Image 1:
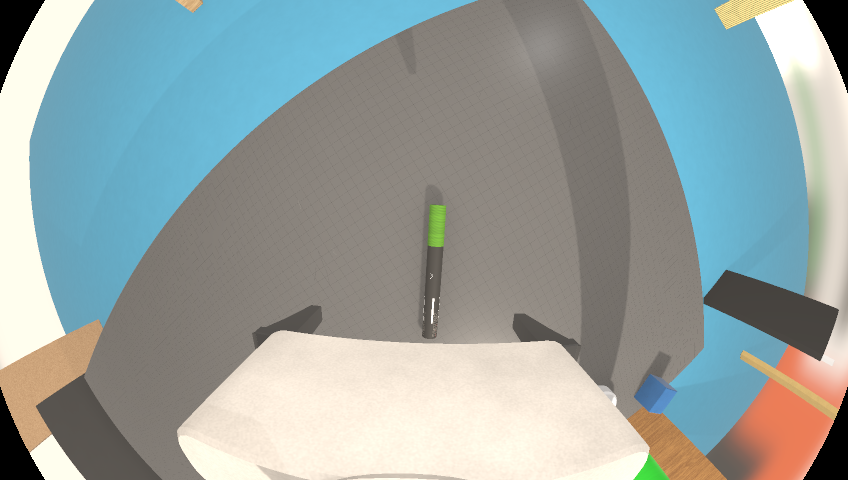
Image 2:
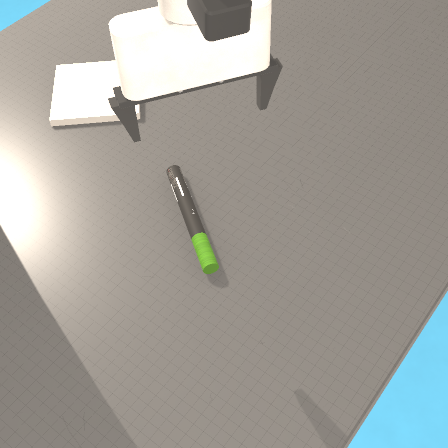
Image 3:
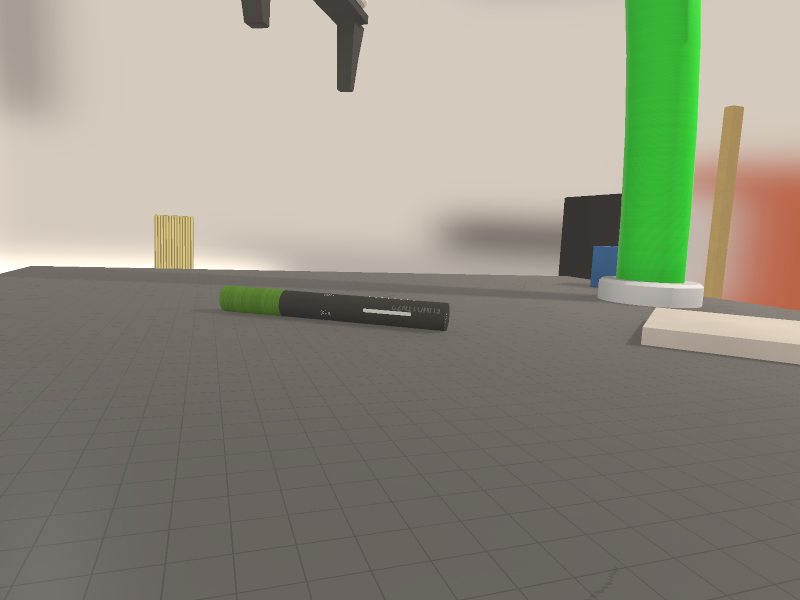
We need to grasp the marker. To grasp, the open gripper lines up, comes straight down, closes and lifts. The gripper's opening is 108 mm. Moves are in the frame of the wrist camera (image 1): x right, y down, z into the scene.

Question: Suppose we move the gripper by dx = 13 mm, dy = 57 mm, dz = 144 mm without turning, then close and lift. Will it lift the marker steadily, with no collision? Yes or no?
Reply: Yes

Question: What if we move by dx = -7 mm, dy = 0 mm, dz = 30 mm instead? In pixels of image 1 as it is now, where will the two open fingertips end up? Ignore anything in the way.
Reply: (328, 302) and (490, 309)

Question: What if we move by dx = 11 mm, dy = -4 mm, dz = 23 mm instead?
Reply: (350, 298) and (519, 303)

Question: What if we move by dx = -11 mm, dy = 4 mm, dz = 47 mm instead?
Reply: (330, 302) and (479, 309)

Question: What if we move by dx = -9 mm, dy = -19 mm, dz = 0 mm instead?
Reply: (305, 279) and (498, 288)
